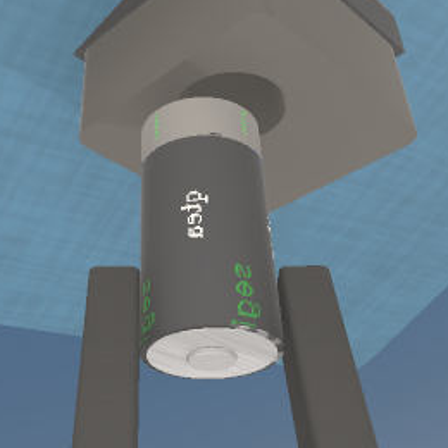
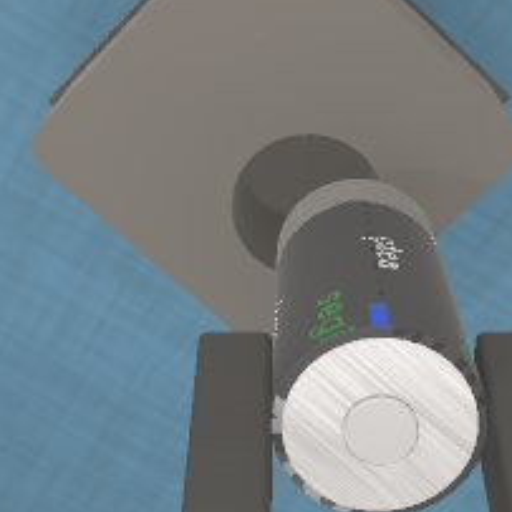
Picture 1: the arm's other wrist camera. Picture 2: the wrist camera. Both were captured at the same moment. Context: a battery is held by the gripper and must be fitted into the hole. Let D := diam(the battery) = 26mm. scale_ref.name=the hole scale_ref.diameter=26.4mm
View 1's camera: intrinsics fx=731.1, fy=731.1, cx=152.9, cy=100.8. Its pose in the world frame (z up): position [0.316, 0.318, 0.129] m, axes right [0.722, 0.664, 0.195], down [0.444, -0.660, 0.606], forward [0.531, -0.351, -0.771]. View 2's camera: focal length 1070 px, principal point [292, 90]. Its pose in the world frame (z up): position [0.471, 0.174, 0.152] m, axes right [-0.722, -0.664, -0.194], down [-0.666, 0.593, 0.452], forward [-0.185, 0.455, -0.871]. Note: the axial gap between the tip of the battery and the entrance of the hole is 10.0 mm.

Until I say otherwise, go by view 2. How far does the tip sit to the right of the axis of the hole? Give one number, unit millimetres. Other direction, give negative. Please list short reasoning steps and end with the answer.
Tip at [356, 252], hole at [308, 207]
Gap along the axis ≈ 10.0 mm
Pushed straight in, it lands at [353, 228]
Its miss has a component of 43.0 px right
Scale that way ≈ 5.8 px/mm
Offset = 43.0 / 5.8 = 7.4 mm
Answer: +7.4
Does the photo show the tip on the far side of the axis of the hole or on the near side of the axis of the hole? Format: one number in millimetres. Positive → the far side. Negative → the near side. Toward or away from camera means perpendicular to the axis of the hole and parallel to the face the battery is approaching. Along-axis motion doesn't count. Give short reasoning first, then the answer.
View 2: tip at [356, 252], hole at [308, 207]
View 1: tip at [199, 133], hole at [230, 109]
Let g be the gap along the axis, d the offset away from view 2's camera, and s the offset to the right in view 2
s ≈ 7.4 mm
In view 2 it looks 7.6 mm out along the axis: 0.37 g + 0.93 d - 0.05 s = 7.6
In view 1 it looks 4.7 mm out along the axis: 0.78 g - 0.63 d - 0.03 s = 4.7
Solving: g = 10.0 mm, d = 4.6 mm
Answer: +4.6
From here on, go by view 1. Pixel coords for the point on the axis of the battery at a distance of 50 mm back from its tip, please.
[211, 355]
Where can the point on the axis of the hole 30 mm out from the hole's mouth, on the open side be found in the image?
[240, 220]
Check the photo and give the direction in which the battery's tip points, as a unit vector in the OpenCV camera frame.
[0.00, -0.77, 0.64]
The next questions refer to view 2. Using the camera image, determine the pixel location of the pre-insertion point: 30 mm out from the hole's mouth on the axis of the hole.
[310, 284]
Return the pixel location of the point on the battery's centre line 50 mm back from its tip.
[380, 426]
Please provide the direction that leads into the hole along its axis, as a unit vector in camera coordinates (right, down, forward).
[0.00, -0.27, 0.96]
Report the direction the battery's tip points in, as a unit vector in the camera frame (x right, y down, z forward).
[0.00, -0.27, 0.96]
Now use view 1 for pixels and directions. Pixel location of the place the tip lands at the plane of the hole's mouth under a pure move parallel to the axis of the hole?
[197, 99]
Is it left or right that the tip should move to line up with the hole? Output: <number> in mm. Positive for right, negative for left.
+7.3
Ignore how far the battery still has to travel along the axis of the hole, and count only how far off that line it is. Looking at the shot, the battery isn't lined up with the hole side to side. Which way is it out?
Left
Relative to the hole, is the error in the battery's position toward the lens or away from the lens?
Toward the lens
